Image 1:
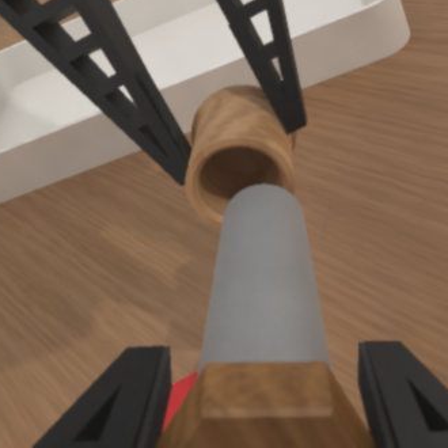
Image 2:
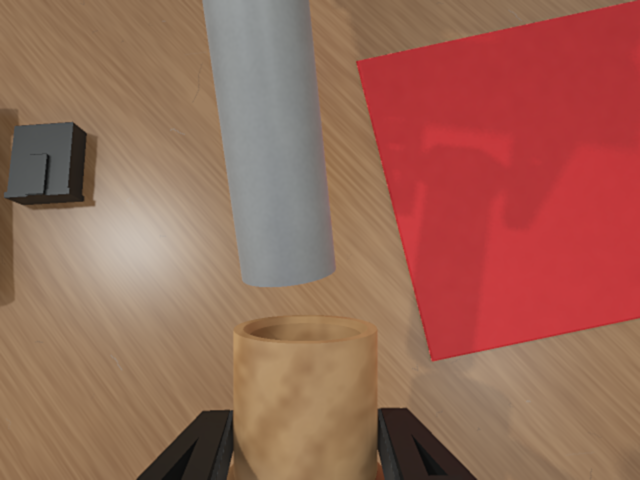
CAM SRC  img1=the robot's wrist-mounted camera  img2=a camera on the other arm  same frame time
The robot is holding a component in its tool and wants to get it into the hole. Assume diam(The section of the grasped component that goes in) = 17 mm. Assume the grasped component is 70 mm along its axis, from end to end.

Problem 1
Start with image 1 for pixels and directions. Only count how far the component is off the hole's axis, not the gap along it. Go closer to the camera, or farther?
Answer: Closer.
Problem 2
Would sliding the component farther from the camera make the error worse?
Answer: Yes
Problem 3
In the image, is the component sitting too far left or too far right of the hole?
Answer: Right
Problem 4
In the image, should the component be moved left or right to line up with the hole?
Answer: Left
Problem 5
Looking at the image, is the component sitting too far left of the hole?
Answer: No
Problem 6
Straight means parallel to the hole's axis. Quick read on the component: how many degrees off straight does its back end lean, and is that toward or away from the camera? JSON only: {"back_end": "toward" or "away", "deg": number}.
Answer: {"back_end": "toward", "deg": 12.3}
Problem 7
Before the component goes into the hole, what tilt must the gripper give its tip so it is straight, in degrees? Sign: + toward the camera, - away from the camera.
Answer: +12.3°
